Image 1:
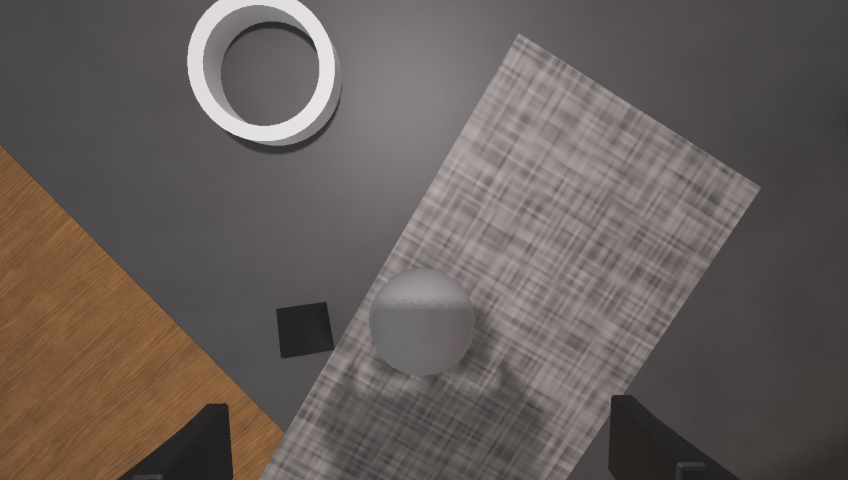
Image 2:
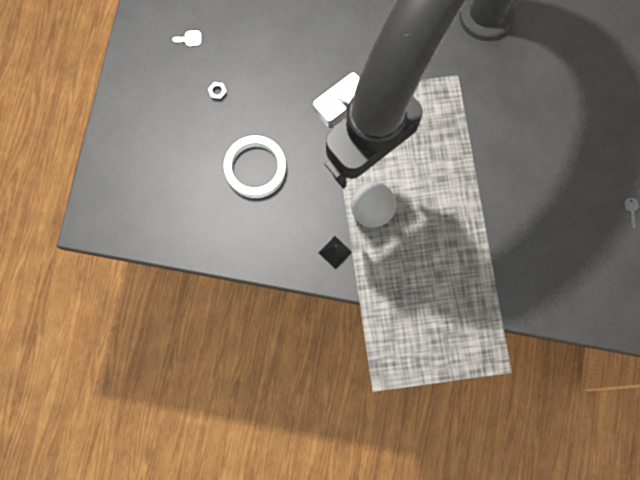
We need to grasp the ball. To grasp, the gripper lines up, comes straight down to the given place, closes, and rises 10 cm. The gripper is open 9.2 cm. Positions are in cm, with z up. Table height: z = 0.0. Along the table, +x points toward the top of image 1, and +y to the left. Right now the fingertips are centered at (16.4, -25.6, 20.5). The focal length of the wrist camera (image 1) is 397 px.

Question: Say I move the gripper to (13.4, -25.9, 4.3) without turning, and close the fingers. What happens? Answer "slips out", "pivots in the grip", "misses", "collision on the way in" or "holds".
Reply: holds

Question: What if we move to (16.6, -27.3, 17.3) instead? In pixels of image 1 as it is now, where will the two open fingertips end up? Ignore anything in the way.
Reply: (329, 373) and (613, 368)

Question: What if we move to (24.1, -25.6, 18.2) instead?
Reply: (254, 129) and (584, 126)

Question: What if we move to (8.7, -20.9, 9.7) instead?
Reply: (244, 452) and (417, 448)
